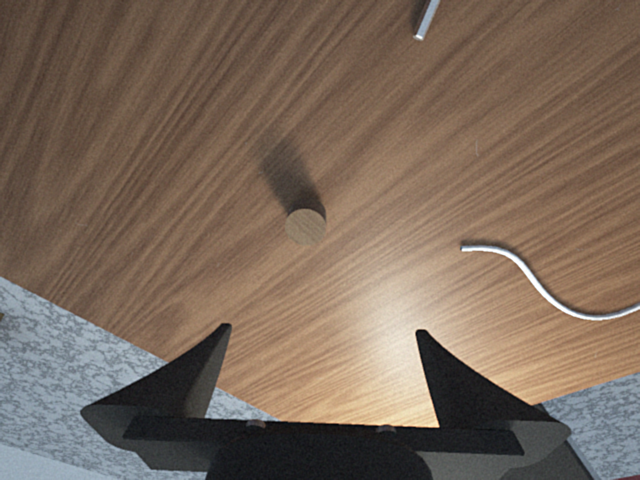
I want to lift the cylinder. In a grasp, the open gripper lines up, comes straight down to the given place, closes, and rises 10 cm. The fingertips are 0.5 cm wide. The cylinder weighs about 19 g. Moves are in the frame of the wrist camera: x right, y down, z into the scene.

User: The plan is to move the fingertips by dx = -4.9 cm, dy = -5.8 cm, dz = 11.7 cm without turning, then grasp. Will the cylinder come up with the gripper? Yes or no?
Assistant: No

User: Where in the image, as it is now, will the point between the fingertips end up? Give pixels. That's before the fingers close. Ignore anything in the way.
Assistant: [269, 223]
